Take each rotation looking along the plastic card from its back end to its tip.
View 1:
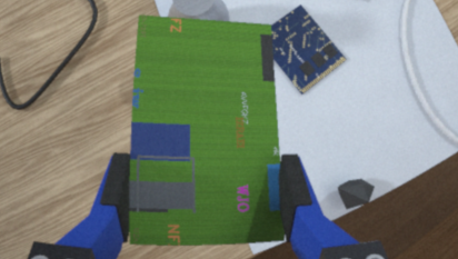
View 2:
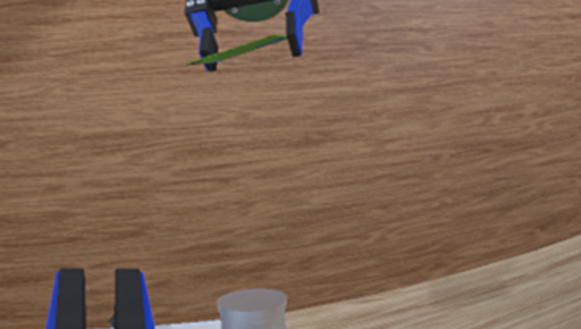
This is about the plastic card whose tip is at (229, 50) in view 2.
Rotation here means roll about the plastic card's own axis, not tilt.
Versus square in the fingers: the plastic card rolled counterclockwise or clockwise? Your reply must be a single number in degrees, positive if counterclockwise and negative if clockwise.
-8
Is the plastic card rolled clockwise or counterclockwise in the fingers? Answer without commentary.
Clockwise
